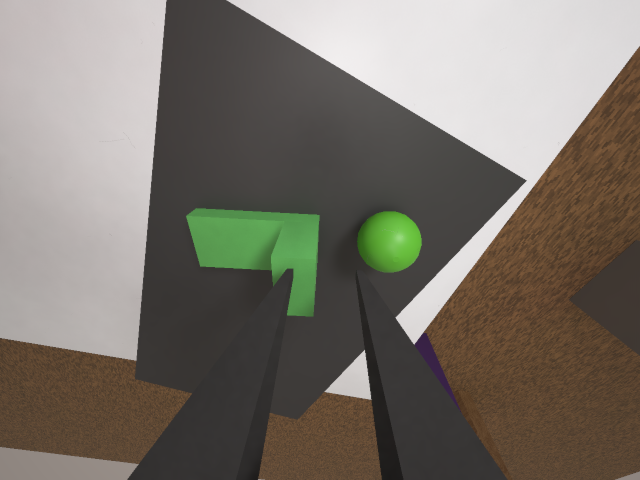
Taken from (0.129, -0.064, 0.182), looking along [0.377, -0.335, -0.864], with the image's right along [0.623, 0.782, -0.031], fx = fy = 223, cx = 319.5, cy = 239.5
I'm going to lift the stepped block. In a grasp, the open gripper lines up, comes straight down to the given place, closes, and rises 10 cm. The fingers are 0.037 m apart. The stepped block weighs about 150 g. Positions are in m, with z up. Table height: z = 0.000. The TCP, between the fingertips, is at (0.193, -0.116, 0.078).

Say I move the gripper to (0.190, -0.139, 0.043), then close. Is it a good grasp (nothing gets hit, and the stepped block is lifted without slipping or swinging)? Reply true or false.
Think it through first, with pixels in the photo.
Open fingertips: (273, 255) and (322, 256)
Their height above the table: 0.043 m
Way in: clear.
The fingers overlap it by 0.025 m from their tips.
Width at the pads: 0.028 m
Once gripped, the pads press on it head-on.
Weight: about 150 g
Center of mass: (274, 251), 0.026 m horizontally from the middle of where it's gripped
The pads can hold that.
Answer: true

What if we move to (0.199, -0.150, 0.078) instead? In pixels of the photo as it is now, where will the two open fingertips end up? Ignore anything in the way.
(260, 301) and (317, 303)

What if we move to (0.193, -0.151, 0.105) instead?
(239, 333) and (307, 335)

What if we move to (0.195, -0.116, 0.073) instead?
(296, 269) and (356, 270)

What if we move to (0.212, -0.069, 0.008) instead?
(361, 205) and (407, 206)
